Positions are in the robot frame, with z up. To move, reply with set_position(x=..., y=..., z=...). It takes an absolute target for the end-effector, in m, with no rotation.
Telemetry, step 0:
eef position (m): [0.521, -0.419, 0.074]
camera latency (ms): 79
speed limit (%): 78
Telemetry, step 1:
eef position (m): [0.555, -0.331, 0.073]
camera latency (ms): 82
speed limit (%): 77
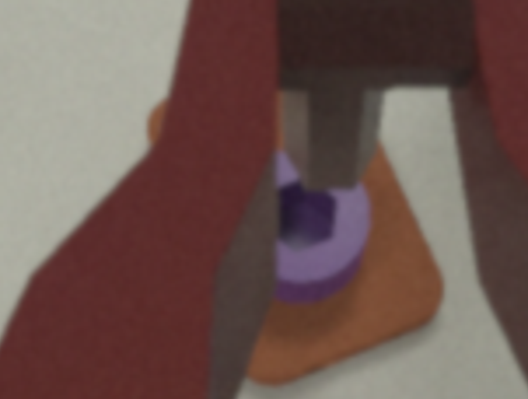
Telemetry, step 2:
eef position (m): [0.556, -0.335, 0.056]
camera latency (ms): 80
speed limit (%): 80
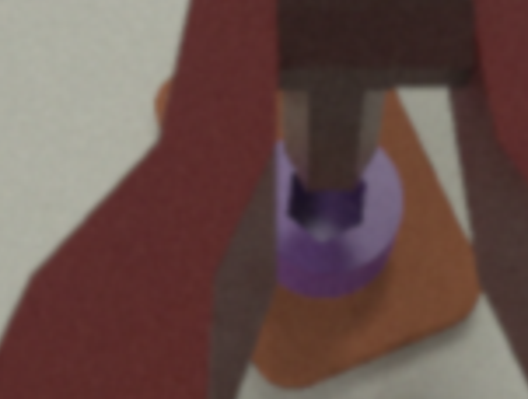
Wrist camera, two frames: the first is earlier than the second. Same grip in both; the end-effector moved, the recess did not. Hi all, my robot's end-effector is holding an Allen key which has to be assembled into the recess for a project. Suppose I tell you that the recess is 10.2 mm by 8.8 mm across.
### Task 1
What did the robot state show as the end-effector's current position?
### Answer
[0.556, -0.335, 0.056]
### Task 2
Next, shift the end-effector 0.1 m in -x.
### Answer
set_position(x=0.456, y=-0.335, z=0.056)
